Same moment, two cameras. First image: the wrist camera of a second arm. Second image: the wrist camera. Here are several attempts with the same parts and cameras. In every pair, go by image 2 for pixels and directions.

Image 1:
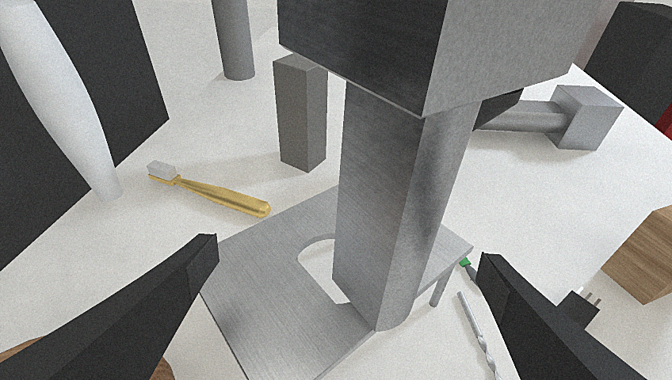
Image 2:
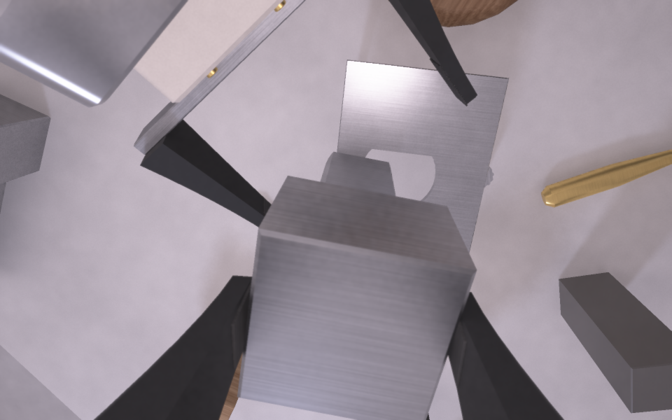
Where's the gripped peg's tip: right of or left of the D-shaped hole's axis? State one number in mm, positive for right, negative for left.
-21.3
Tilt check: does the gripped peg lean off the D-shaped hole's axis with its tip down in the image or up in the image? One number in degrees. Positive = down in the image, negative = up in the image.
-2
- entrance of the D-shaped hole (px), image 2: (398, 175)

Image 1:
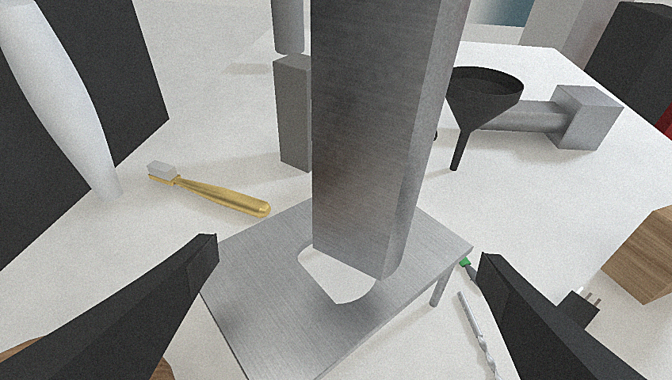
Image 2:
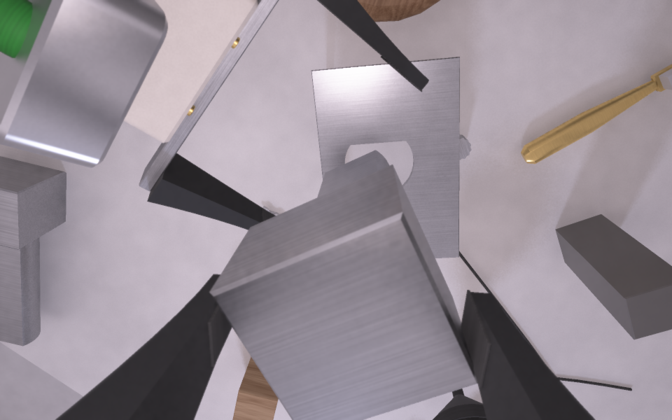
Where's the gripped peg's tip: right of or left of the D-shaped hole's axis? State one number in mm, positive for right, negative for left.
-11.5
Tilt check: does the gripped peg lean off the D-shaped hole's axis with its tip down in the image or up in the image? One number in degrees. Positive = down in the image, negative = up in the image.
0
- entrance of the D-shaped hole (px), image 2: (379, 163)
